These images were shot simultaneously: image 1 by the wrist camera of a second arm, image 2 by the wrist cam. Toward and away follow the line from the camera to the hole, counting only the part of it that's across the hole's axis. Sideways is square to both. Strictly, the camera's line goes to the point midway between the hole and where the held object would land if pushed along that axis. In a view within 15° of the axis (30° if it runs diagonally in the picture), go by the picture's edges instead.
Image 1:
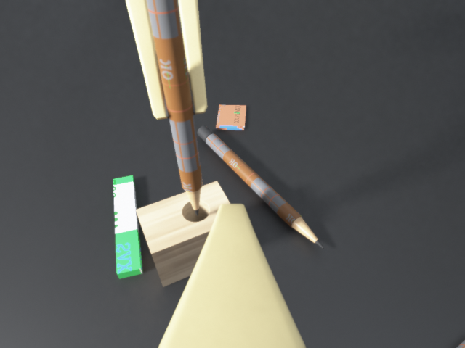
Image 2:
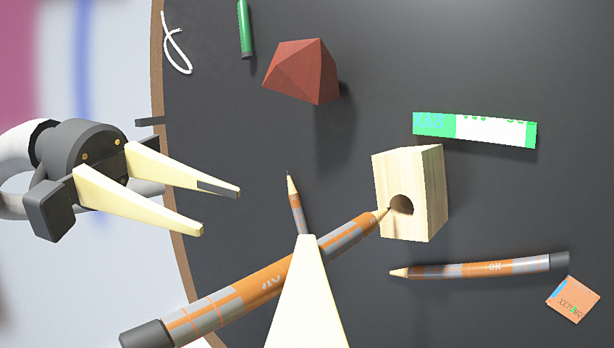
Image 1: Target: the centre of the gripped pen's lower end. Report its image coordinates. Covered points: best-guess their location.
(197, 214)
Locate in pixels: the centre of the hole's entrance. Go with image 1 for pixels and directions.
(196, 210)
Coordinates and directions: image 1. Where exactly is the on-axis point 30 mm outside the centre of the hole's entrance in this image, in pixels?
(190, 173)
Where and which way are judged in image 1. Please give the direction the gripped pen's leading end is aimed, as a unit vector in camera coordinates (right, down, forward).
[0.03, 0.71, 0.71]
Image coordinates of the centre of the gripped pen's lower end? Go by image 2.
(390, 207)
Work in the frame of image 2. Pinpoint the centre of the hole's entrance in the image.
(401, 207)
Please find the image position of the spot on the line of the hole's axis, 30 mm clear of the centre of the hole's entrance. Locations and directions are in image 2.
(373, 226)
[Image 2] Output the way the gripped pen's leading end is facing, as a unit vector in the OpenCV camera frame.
[0.68, -0.20, 0.70]
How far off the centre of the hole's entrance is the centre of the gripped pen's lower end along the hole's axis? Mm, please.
3.1 mm
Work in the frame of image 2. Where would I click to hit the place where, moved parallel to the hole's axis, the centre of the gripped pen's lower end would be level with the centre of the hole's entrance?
(393, 205)
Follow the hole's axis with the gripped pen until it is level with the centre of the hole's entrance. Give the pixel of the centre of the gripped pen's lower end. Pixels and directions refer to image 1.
(197, 218)
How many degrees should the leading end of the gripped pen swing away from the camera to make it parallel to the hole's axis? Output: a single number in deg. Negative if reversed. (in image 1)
2.3
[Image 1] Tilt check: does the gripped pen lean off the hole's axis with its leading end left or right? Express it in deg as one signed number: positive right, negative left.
0.2
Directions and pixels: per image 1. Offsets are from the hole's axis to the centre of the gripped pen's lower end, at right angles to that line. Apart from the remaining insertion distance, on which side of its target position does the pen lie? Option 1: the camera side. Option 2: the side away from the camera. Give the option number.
1
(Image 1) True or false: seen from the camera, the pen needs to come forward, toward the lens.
False
